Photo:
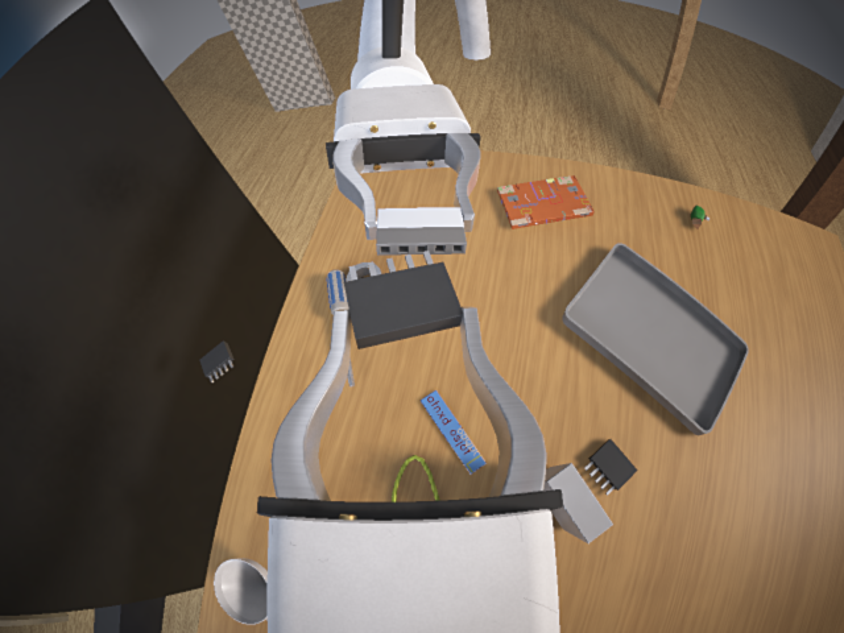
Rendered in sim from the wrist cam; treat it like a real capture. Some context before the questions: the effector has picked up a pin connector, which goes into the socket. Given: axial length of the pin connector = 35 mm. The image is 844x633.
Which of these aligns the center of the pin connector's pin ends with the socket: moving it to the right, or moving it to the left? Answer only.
Right

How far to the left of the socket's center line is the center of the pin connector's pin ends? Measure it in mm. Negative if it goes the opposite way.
13.9
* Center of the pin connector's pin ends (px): x=389, y=260
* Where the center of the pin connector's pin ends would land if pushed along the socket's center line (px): x=389, y=247
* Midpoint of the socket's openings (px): x=421, y=249
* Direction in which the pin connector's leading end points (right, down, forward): [-0.25, -0.85, 0.47]
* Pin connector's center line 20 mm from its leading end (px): x=400, y=298
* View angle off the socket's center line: 47°

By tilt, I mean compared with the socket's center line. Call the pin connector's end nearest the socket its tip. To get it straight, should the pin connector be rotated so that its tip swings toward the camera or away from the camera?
Away from the camera
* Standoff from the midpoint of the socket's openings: 7.3 mm

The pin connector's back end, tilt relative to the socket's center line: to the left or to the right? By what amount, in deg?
13° right

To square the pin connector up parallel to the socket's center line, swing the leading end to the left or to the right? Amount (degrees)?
13° right
